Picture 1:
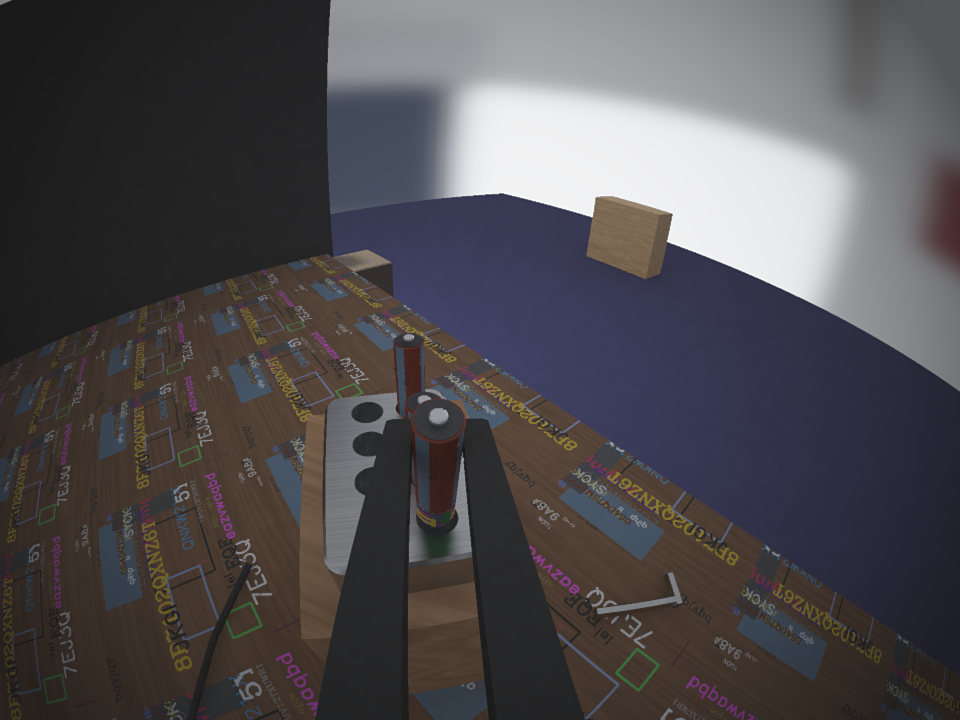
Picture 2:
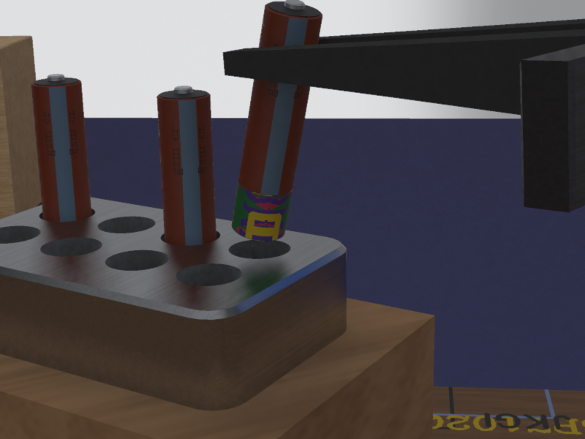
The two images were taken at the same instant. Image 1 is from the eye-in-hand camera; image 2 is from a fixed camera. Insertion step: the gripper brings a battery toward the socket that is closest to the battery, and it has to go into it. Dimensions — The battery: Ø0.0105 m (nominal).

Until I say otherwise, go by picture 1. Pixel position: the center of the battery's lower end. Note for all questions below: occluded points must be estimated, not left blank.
[435, 510]

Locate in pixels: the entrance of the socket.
[437, 517]

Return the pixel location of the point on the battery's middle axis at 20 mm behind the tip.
[436, 477]

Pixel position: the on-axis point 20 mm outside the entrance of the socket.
[436, 472]

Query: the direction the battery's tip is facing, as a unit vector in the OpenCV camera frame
[-0.09, 0.70, 0.70]

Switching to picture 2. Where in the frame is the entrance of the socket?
[259, 248]

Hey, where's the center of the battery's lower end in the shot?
[258, 230]

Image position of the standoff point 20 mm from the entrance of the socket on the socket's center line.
[256, 148]

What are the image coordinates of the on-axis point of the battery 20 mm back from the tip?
[273, 134]

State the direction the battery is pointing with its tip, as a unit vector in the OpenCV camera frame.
[-0.16, 0.90, 0.41]

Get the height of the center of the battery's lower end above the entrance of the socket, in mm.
3.9

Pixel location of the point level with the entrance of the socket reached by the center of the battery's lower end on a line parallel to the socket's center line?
[258, 249]

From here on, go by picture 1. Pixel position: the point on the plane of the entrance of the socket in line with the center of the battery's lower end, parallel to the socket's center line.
[436, 517]

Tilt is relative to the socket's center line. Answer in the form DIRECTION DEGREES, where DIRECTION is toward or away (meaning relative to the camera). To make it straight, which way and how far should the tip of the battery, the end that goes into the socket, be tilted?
toward 13
